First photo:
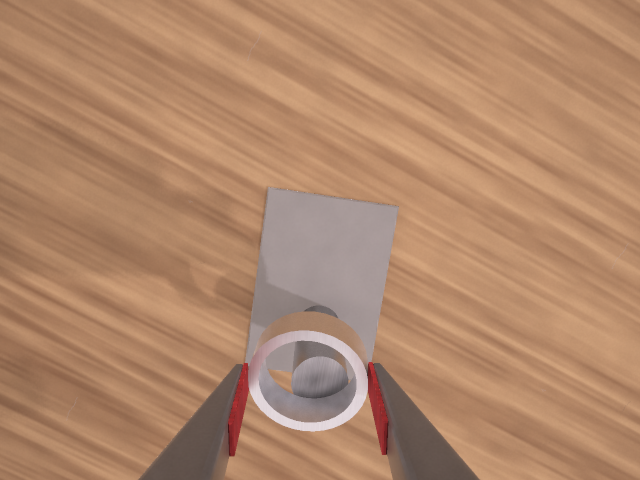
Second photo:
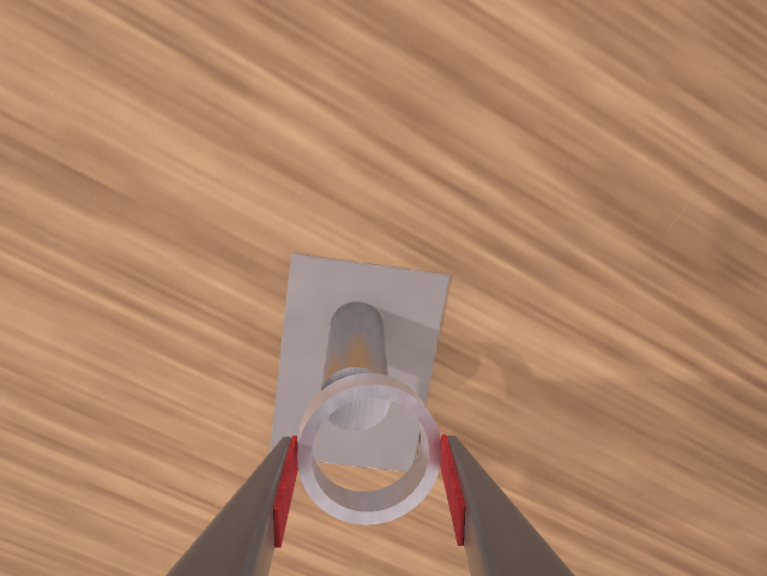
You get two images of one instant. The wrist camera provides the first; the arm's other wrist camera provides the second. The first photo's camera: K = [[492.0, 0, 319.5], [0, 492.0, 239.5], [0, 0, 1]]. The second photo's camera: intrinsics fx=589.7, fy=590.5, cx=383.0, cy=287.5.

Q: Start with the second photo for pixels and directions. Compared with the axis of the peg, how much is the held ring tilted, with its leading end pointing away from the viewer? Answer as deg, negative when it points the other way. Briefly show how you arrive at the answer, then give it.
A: If it were straight, the held ring would be seen about 31° from end-on
It's seen about 21° from end-on
Its tail end leans 31 - 21 = 10° toward the viewer, so its leading end points away from the viewer
=> +10
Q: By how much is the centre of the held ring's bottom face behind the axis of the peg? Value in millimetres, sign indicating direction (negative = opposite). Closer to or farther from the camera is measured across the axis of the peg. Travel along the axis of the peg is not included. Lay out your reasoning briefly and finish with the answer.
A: The second photo: leading end at (366, 438), peg at (355, 399)
The first photo: leading end at (310, 360), peg at (319, 383)
Let g be the gap along the axis, d the offset away from the second photo's camera, and s the offset to the right in the second photo
s ≈ 3.1 mm
In the second photo it looks 10.5 mm out along the axis: 0.47 g + 0.88 d - 0.02 s = 10.5
In the first photo it looks -7.2 mm out along the axis: 0.44 g - 0.9 d - 0.03 s = -7.2
Solving: g = 4.0 mm, d = 9.9 mm
=> +9.9
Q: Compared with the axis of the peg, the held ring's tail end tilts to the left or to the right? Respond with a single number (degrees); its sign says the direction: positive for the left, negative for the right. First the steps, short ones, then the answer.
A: Leading end at (366, 438)
10 mm back along its center line: (370, 452)
If it were straight, that would be at (366, 459)
The difference has a component of 3.3 px to the right
At about 3.89 px/mm, that's 3.3 / 3.89 = 0.8 mm
Its tail end leans asin(0.8 / 10) = 5° that way, so its leading end points to the left
=> -5
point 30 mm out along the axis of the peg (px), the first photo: (321, 433)
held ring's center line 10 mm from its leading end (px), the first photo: (307, 379)
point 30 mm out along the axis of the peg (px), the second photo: (353, 462)
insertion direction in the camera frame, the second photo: [-0.04, -0.29, 0.96]
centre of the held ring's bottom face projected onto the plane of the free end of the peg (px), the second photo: (366, 431)
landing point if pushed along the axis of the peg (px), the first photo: (310, 355)
